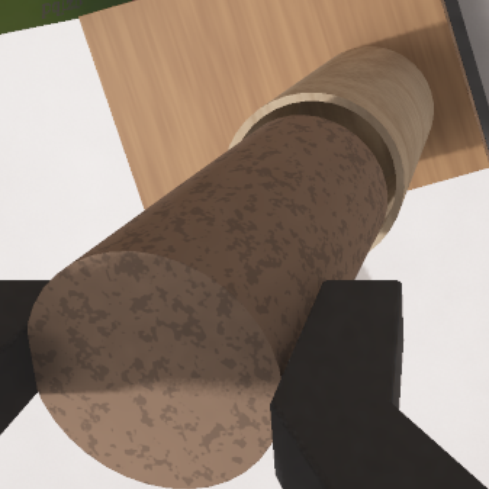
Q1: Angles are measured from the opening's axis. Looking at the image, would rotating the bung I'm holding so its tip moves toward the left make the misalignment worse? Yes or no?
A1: No
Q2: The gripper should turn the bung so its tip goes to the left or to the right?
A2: So the tip goes to the left.
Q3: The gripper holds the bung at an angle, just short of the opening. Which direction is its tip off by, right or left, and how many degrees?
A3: Right, 9 degrees
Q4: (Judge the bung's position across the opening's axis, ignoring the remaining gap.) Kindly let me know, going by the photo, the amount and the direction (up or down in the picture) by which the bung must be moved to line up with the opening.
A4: Down, 1.5 mm
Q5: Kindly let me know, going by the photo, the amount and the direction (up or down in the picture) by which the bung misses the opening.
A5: Up, 1.5 mm
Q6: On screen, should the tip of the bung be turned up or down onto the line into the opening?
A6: down
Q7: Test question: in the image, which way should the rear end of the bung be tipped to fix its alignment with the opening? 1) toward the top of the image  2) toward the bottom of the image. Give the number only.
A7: 1
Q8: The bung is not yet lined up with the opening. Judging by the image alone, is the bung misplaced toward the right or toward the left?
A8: Toward the right
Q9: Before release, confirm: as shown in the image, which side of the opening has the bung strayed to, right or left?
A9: Right
